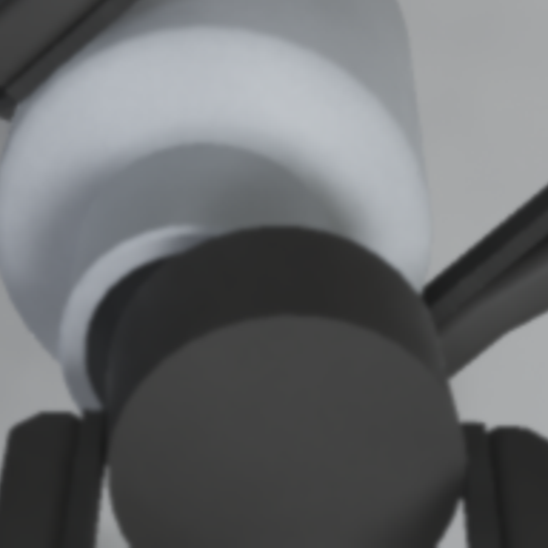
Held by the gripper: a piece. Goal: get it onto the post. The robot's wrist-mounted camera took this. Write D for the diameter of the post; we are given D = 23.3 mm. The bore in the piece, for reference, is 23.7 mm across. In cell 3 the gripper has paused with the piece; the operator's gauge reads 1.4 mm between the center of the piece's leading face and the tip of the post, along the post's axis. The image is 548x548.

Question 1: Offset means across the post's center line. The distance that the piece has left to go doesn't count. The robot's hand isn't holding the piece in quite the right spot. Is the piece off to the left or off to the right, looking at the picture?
It's off to the right.
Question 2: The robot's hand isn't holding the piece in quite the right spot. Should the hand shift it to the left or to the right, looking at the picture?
It should shift it to the left.
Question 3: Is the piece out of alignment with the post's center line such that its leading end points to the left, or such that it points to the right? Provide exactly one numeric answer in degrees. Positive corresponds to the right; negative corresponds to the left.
-5
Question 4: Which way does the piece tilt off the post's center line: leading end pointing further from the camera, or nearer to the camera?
Nearer
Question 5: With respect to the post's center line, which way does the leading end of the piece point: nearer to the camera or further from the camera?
Nearer
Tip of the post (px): (199, 356)
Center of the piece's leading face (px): (273, 370)
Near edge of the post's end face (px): (205, 233)
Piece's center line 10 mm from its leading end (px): (283, 447)
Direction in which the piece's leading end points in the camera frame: [-0.03, -0.30, 0.95]
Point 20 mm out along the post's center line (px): (185, 508)
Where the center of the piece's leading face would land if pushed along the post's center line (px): (274, 360)
